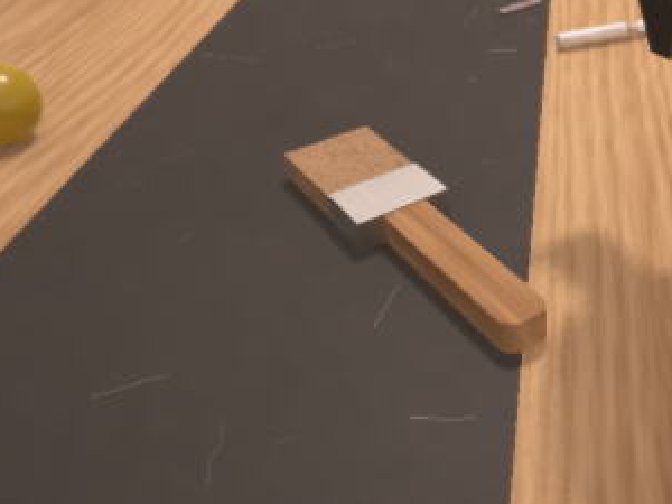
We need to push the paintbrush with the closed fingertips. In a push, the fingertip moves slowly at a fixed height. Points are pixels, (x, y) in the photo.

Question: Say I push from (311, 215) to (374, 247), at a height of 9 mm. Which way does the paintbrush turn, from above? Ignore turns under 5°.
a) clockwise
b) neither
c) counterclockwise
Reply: b
